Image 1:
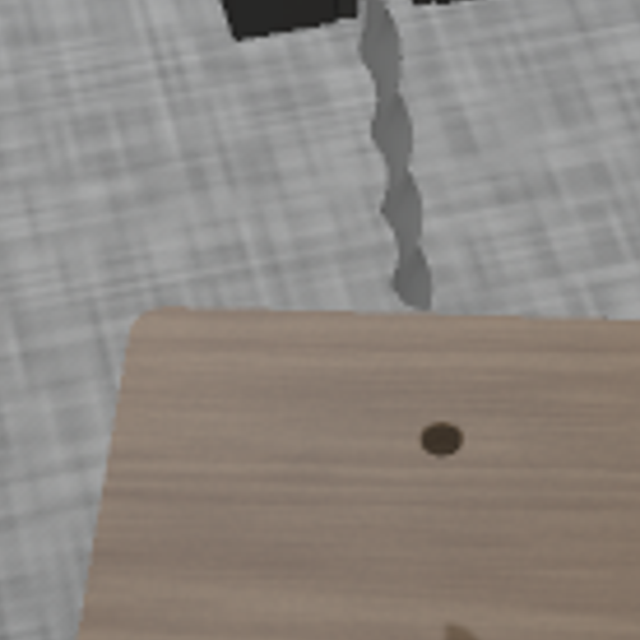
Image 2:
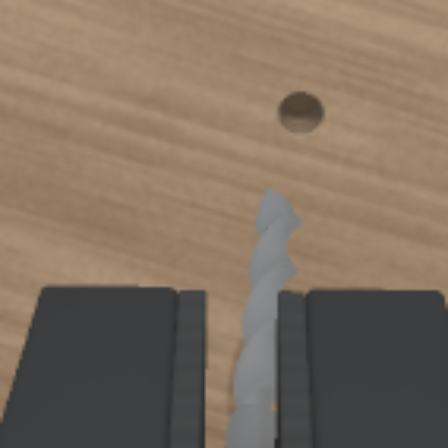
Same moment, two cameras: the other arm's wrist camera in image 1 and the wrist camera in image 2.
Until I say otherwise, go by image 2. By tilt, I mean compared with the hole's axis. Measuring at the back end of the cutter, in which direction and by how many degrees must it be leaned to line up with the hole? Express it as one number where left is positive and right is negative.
-3°
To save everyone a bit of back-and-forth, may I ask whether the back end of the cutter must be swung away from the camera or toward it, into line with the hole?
Away
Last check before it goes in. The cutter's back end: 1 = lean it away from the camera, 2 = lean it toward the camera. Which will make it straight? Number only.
1
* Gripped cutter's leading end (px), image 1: (414, 300)
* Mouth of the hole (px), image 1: (441, 439)
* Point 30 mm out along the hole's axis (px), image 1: (431, 195)
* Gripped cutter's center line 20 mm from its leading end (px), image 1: (390, 124)
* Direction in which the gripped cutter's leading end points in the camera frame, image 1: [0.06, 0.67, 0.74]
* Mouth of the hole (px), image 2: (300, 114)
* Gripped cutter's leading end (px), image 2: (280, 207)
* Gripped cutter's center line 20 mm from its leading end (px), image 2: (267, 325)
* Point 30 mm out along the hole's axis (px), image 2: (309, 277)
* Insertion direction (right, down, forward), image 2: [0.03, -0.28, 0.96]
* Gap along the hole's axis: 18.2 mm
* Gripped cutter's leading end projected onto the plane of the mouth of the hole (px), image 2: (277, 115)
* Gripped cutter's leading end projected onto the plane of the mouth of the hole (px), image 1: (421, 443)
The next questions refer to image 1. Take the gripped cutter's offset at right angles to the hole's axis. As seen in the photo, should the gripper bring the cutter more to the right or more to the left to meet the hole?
It should bring it more to the right.
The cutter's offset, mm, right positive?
-1.8 mm
